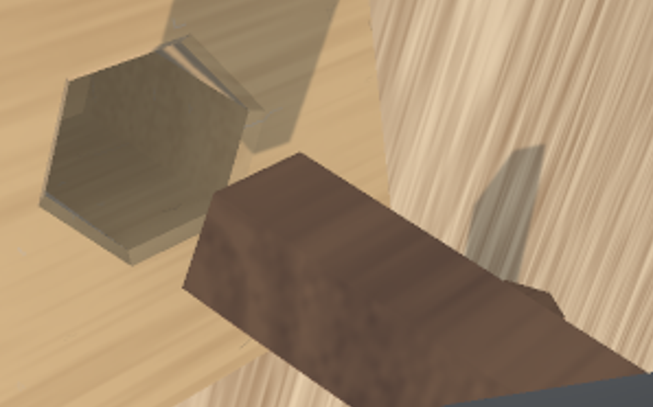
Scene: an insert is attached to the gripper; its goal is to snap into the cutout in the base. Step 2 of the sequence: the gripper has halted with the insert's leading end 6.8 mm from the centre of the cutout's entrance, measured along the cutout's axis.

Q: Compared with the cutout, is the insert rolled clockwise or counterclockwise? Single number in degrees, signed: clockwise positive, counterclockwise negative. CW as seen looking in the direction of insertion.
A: 2

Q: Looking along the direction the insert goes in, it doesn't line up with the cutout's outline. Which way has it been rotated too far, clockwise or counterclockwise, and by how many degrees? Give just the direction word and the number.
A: clockwise 2

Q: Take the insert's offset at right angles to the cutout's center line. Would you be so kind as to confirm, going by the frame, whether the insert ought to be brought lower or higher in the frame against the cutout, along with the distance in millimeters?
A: Higher, 0.9 mm

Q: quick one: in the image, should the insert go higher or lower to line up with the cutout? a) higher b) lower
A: a

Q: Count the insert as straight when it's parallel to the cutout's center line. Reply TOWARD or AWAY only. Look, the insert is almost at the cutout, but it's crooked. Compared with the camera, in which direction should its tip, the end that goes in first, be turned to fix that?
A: AWAY

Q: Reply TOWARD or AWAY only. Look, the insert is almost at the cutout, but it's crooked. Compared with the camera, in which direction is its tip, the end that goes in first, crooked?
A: TOWARD

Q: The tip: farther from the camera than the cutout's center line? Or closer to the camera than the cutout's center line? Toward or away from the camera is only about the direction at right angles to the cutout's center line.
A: Farther

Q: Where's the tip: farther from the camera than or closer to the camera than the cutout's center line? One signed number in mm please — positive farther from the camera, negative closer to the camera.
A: 5.2
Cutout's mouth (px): [160, 154]
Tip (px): [267, 242]
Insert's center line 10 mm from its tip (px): [373, 313]
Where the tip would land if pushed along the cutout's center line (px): [205, 199]
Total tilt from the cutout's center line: 5 degrees
